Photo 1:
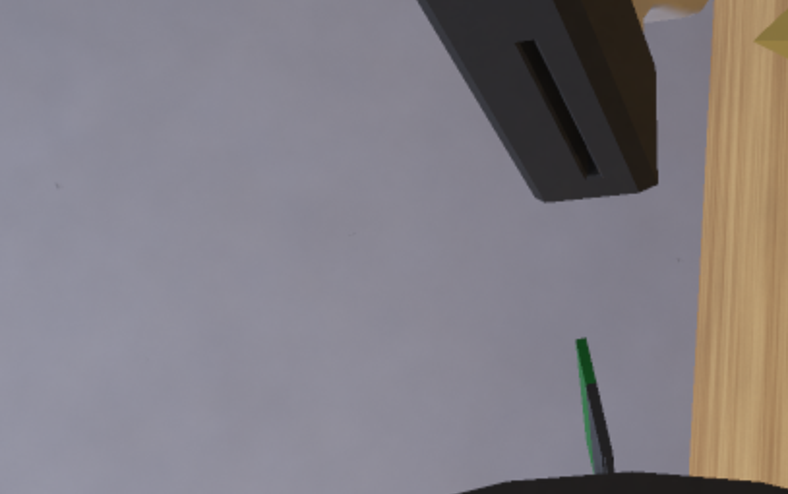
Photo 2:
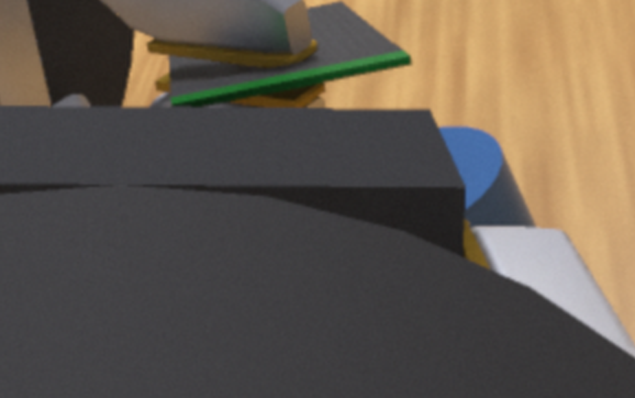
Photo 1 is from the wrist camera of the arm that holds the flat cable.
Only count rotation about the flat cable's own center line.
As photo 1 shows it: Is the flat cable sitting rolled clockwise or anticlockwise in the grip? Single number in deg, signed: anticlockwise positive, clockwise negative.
0.3
